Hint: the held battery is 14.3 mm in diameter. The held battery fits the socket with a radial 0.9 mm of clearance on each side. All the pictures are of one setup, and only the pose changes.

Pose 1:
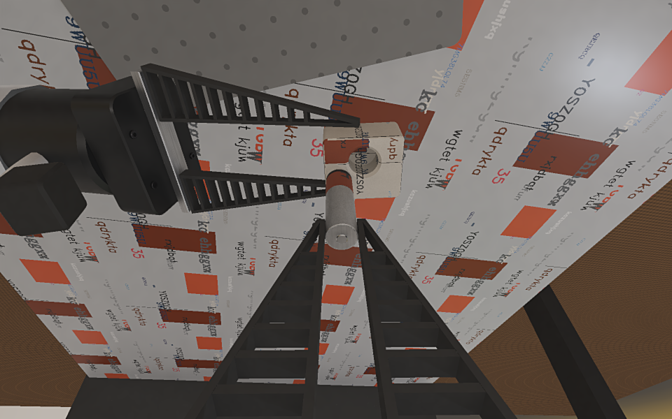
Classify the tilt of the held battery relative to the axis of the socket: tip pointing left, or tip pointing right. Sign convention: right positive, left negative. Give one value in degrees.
-1
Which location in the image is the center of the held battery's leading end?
x=338, y=180
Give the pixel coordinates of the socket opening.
x=363, y=162
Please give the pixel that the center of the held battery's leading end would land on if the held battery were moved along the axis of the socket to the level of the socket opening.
x=338, y=179

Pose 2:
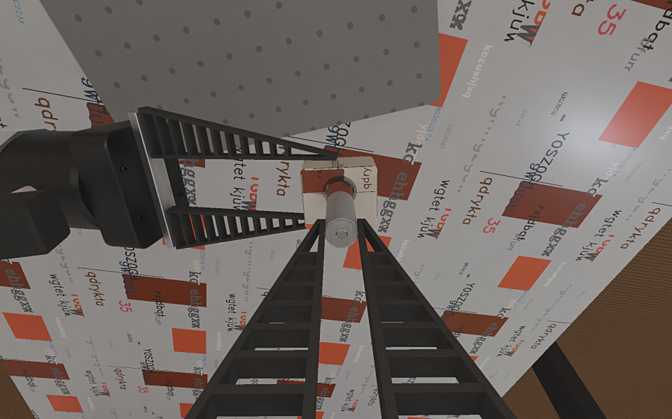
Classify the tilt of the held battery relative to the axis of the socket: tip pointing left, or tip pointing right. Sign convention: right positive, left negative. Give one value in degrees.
0
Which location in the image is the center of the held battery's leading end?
x=339, y=192
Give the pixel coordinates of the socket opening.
x=339, y=191
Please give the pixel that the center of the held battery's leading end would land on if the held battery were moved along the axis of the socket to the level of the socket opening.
x=339, y=191

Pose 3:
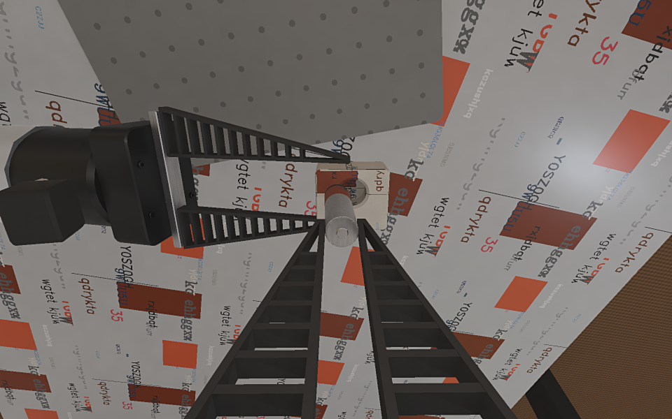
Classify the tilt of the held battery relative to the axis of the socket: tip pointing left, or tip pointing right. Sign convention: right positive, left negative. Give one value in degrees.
-2
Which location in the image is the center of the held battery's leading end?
x=337, y=196
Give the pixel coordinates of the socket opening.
x=352, y=193
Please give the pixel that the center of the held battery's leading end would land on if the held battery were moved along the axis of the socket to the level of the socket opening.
x=336, y=193

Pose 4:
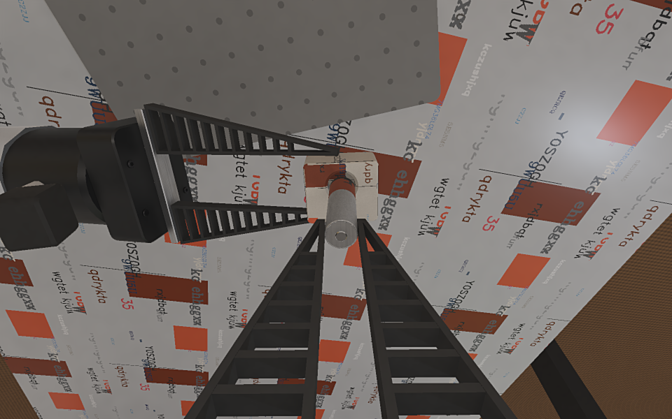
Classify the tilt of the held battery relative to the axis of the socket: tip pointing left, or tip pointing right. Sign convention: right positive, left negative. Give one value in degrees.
2
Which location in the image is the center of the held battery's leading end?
x=342, y=188
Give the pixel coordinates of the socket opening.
x=341, y=186
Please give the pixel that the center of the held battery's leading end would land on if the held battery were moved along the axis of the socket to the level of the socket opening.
x=342, y=184

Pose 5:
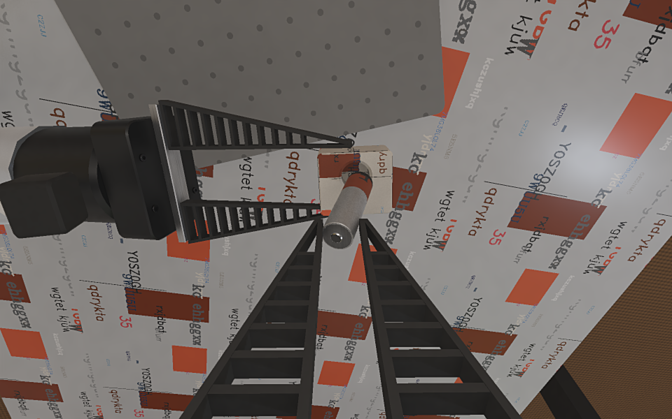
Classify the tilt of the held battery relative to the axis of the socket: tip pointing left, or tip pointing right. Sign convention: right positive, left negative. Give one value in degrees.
15
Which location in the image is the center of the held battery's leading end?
x=360, y=182
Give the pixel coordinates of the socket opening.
x=355, y=176
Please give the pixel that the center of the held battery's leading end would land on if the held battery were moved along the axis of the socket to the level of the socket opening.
x=359, y=179

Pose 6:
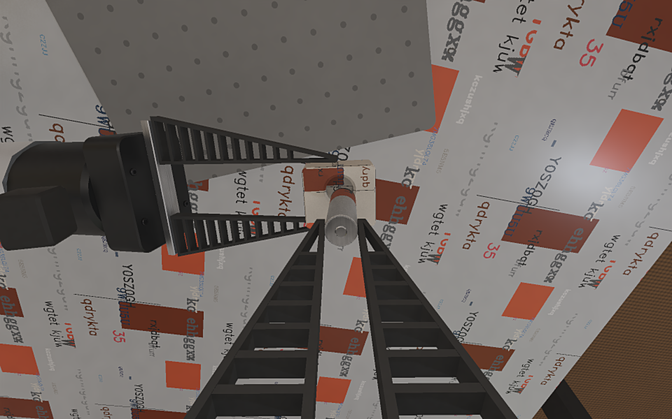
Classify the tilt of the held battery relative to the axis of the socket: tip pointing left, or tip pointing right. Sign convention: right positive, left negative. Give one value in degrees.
2
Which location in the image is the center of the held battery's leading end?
x=343, y=199
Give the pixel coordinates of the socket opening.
x=339, y=190
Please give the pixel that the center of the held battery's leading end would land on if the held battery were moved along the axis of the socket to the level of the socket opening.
x=342, y=196

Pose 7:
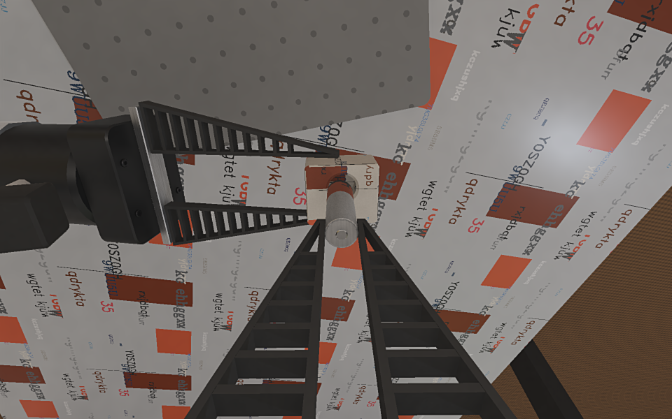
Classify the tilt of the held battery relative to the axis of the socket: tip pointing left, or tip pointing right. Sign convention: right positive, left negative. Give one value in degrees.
3
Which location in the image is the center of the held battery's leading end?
x=339, y=192
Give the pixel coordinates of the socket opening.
x=342, y=188
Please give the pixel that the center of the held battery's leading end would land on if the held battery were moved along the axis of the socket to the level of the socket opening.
x=339, y=188

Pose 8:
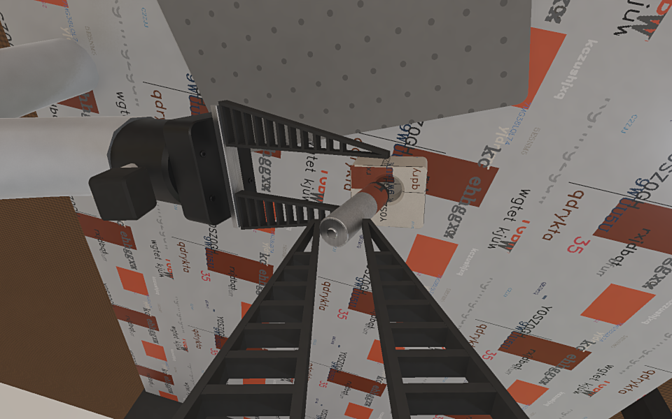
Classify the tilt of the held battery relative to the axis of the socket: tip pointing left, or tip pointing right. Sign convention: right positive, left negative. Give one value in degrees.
14
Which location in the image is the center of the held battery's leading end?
x=377, y=193
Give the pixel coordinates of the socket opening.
x=387, y=190
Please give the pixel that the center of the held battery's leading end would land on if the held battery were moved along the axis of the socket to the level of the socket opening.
x=379, y=189
